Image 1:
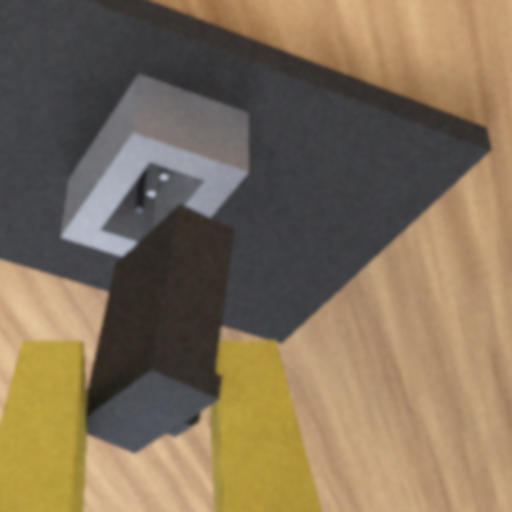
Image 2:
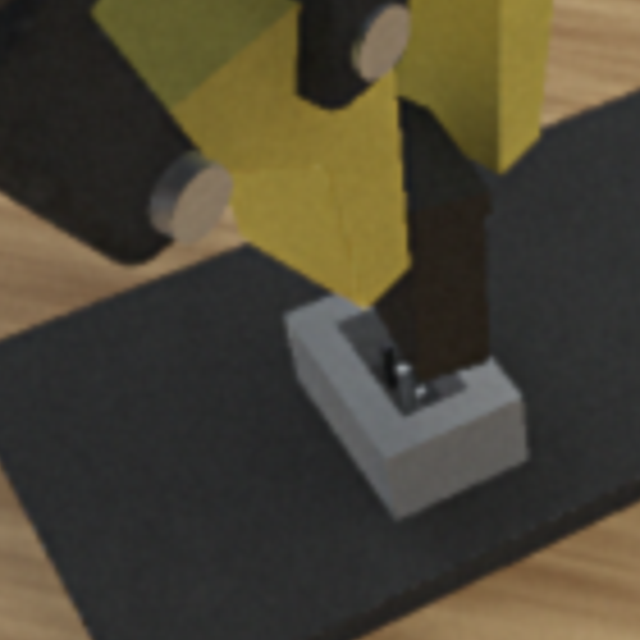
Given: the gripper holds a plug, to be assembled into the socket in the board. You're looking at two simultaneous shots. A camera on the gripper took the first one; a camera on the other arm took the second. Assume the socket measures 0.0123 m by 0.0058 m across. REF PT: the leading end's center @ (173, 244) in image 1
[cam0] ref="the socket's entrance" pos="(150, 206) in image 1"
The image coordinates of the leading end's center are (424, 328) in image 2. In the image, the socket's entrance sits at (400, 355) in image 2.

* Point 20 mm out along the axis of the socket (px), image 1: (136, 395)
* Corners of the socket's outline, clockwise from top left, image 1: (149, 161), (205, 180), (151, 246), (99, 230)
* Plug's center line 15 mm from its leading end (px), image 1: (145, 400)
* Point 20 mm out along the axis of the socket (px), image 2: (369, 164)
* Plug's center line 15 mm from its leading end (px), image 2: (414, 164)
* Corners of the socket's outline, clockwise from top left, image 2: (334, 323), (398, 296), (469, 388), (403, 418)
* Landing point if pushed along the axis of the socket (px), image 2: (435, 402)
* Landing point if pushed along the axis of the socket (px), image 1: (176, 172)
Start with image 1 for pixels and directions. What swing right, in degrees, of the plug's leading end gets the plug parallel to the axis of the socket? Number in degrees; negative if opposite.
-6.0
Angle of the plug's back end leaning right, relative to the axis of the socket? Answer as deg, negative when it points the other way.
-6.0
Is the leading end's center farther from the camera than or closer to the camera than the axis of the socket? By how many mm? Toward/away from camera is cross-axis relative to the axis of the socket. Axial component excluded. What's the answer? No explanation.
Closer, 6 mm
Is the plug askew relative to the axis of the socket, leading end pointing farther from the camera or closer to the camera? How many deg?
Closer, 0.9 degrees
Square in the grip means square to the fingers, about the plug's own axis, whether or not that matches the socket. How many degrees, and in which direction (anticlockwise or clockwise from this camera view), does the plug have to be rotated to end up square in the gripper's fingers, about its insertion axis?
29.2°, anticlockwise
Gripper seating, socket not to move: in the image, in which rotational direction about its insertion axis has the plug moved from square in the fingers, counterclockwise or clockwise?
Clockwise
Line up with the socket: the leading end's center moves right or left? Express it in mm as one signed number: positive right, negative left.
-2
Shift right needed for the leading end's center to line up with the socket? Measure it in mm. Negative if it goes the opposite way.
-2
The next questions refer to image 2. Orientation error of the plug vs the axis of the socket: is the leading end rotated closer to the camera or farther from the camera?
Closer
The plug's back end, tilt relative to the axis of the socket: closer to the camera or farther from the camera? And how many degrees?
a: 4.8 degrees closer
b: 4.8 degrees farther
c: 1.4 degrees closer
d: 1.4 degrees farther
b
